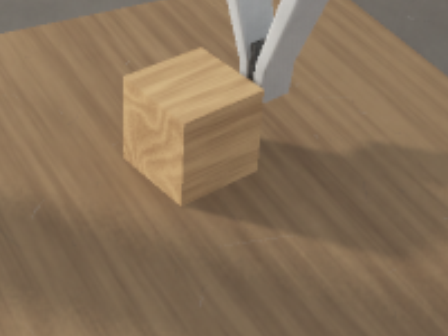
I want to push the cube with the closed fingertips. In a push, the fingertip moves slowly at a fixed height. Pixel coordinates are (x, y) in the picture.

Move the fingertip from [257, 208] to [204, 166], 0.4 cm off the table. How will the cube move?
It slides along with almost no turn.
